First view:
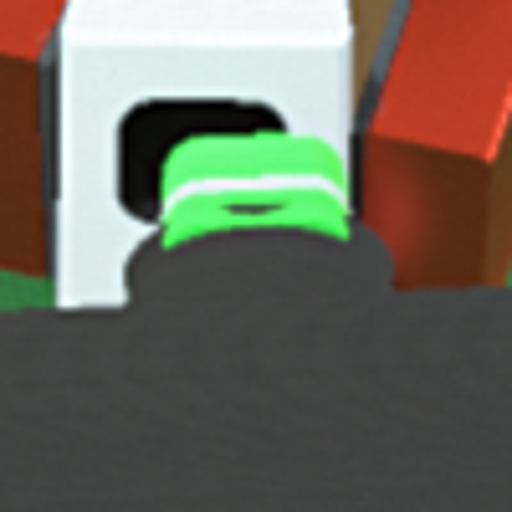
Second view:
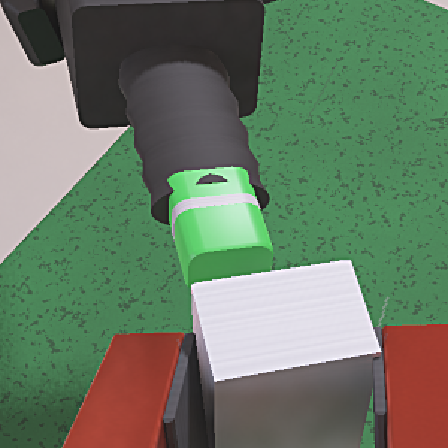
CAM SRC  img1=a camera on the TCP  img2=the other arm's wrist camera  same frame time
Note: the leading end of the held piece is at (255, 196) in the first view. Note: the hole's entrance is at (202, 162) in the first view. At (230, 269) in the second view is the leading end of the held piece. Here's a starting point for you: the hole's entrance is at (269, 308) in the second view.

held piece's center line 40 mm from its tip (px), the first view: (264, 475)
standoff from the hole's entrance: 7.8 mm
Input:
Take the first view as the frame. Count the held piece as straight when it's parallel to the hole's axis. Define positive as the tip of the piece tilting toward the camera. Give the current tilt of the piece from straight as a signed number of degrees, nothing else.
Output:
4
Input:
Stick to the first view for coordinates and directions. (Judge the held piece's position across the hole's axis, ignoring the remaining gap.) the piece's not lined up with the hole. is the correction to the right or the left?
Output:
to the left
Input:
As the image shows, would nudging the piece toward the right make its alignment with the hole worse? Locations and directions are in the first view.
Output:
Yes
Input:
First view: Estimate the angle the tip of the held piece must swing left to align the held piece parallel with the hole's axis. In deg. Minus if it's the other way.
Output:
-1
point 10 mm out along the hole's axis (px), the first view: (199, 205)
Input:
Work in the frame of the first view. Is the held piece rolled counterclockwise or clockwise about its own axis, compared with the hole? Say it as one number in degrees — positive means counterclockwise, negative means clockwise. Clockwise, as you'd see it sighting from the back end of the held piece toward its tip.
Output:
+3
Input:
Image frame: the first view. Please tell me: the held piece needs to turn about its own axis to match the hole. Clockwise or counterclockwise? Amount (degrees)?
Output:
clockwise, 3 degrees
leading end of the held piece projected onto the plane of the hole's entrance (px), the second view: (241, 313)
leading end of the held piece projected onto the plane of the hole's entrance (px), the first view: (255, 162)
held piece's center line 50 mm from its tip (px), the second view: (165, 49)
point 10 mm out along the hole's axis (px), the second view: (254, 253)
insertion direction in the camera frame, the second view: [0.29, 0.82, -0.50]
